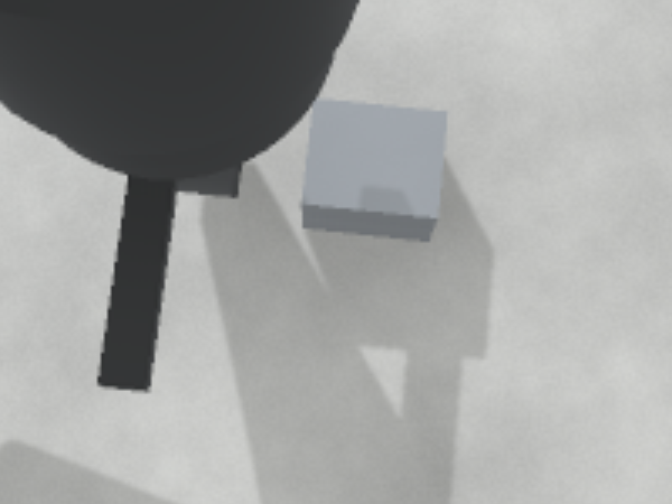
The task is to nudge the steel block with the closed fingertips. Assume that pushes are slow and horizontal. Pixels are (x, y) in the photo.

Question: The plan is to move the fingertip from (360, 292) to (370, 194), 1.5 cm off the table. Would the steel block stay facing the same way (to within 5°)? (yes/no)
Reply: yes
